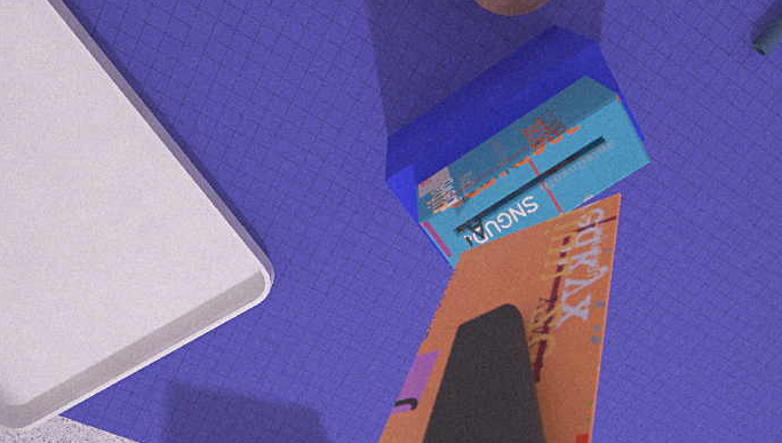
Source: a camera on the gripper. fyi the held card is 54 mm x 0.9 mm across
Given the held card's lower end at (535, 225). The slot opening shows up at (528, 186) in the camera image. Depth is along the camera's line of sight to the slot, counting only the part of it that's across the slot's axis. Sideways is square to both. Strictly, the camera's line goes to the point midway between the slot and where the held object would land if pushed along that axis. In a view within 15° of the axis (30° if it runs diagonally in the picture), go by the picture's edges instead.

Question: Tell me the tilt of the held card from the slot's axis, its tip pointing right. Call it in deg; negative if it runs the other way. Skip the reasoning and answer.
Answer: 24
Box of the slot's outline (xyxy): [455, 135, 605, 234]
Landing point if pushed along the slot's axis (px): (523, 203)
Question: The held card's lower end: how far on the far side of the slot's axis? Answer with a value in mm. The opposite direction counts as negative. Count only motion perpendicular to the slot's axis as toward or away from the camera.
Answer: 4
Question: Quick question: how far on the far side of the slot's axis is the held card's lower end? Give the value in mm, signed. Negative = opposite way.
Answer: 4
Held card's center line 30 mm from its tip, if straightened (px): (559, 271)
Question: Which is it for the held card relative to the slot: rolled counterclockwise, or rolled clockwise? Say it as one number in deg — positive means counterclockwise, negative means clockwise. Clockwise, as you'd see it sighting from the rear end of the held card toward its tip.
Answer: 0
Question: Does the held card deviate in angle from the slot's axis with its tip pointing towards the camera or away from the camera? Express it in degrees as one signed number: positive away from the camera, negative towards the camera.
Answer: -1
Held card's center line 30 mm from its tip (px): (515, 291)
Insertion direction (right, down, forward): [-0.10, -0.44, 0.89]
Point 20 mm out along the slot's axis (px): (542, 209)
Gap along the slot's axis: 18 mm
